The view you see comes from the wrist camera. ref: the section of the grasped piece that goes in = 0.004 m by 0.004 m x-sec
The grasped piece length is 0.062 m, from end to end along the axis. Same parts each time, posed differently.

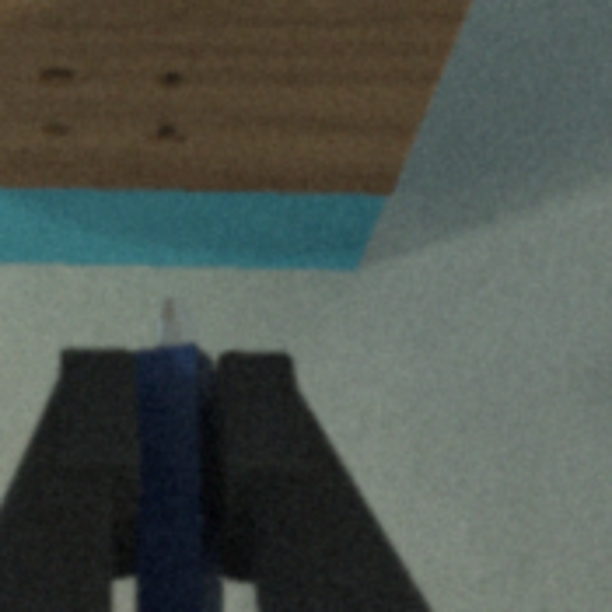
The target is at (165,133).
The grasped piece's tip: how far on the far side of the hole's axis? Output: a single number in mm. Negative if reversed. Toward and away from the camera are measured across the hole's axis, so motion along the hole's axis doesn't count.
3
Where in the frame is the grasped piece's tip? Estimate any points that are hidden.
(172,300)
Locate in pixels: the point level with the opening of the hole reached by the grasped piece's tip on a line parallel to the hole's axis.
(168,145)

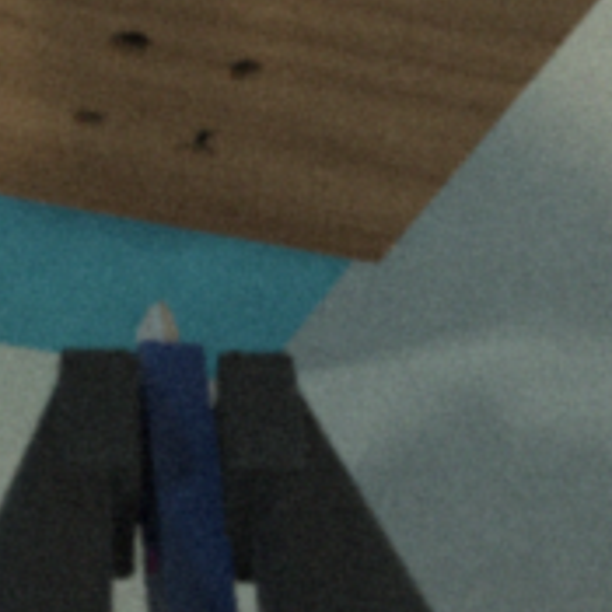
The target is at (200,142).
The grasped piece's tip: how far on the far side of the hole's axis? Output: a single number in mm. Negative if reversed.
15
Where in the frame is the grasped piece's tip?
(159,305)
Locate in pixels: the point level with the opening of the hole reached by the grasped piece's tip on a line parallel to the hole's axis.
(155,233)

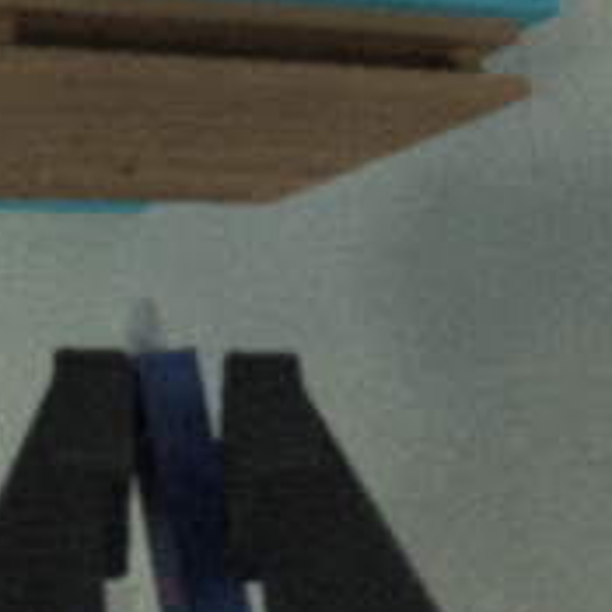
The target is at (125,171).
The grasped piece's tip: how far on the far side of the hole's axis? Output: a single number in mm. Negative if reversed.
-1
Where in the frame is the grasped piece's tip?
(142,299)
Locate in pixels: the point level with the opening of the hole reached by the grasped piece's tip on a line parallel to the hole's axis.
(130,168)
